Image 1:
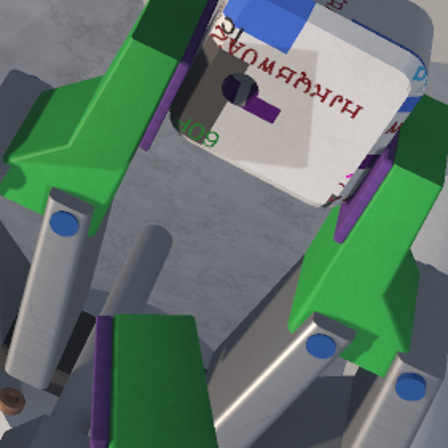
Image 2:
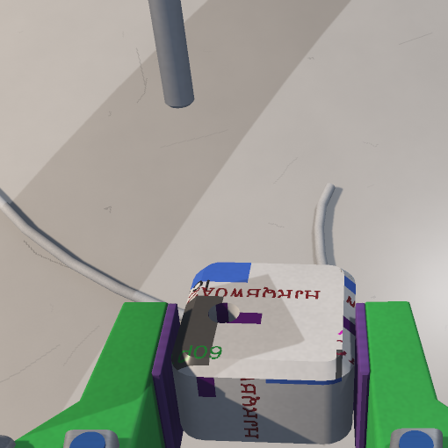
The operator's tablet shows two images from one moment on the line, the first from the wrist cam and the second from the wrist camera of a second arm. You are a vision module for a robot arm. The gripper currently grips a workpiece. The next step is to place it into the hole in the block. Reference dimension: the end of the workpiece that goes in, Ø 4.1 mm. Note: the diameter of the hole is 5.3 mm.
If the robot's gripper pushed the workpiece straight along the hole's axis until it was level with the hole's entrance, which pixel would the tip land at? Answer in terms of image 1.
(217, 81)
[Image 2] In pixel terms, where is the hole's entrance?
(223, 312)
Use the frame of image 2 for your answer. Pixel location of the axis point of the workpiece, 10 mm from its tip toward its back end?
(169, 32)
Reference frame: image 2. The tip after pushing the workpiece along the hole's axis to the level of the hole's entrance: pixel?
(203, 314)
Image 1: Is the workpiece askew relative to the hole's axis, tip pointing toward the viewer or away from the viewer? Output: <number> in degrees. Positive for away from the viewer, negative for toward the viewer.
1
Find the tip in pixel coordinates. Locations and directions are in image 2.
(180, 103)
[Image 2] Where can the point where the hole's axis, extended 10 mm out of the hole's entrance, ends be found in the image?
(219, 265)
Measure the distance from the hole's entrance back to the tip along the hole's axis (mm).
38.2 mm
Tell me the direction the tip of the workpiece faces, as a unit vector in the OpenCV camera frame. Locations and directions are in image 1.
[0.27, -0.50, 0.82]
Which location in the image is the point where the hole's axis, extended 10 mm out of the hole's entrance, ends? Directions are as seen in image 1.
(227, 125)
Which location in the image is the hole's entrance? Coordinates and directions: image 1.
(240, 89)
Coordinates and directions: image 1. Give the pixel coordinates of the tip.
(156, 237)
